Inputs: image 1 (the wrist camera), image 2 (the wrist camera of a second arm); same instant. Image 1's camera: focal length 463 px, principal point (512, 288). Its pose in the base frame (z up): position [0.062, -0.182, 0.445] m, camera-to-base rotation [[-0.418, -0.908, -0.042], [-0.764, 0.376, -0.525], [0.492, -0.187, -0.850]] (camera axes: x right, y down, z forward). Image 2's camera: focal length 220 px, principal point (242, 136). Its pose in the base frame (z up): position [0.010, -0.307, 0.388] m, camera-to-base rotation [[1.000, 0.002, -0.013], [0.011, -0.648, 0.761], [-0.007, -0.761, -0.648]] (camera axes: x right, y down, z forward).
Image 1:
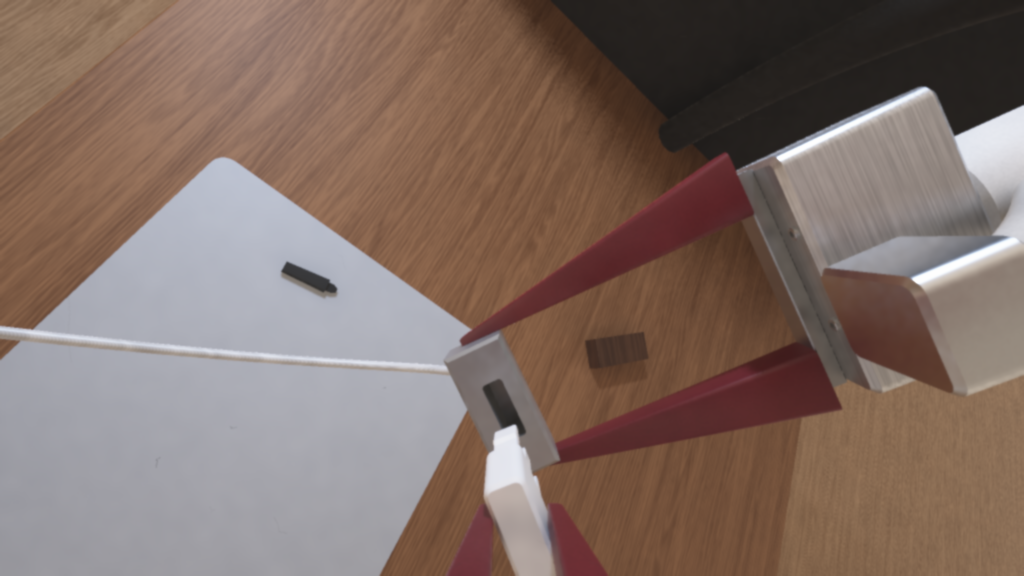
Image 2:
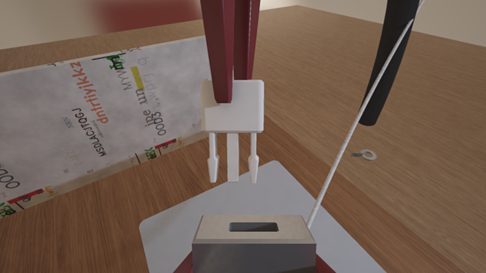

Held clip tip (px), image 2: (233, 179)
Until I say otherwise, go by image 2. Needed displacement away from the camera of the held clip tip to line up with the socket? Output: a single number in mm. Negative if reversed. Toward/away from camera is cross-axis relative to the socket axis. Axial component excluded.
-0.1
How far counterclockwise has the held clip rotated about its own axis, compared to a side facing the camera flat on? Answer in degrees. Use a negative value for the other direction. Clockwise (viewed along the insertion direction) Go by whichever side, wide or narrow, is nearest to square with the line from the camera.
-6
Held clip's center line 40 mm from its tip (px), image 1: (521, 524)
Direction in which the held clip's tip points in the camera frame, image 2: [0.00, 0.99, 0.15]
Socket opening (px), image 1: (504, 410)
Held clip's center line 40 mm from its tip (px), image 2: (232, 92)
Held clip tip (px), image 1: (516, 457)
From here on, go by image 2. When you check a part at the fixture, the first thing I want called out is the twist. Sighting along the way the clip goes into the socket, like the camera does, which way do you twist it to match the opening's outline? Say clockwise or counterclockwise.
counterclockwise
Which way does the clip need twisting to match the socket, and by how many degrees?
Counterclockwise, 4°
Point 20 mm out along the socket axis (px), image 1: (504, 428)
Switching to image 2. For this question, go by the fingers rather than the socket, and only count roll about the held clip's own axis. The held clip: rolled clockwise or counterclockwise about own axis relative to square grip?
Counterclockwise
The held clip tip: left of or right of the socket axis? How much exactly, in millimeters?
Left, 9.3 mm
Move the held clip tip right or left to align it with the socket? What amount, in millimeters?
Right, 9.3 mm
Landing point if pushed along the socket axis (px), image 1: (514, 432)
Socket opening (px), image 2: (253, 226)
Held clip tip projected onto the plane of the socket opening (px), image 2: (234, 226)
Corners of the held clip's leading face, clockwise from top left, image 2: (213, 176), (255, 177), (255, 183), (210, 182)
